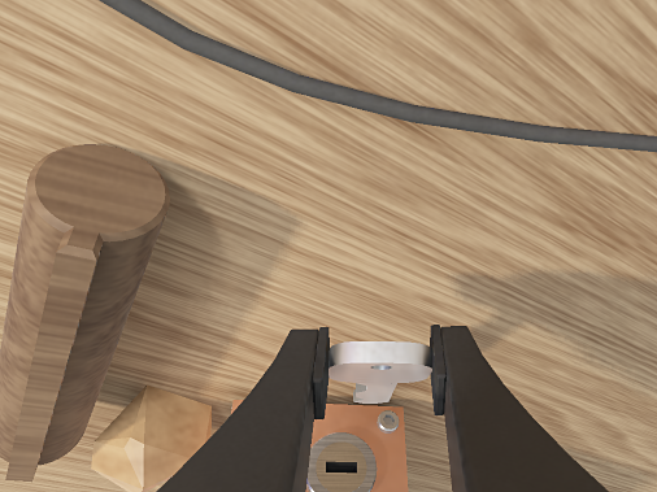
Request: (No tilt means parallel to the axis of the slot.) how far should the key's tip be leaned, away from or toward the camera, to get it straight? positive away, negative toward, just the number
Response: -20°
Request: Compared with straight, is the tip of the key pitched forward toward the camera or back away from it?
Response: The tip is pitched back away from the camera.
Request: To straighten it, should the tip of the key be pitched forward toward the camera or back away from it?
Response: The tip should be pitched forward toward the camera.
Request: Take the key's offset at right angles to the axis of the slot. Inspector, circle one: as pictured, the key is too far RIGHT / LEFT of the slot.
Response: Left
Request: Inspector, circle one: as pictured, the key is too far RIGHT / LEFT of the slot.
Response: Left
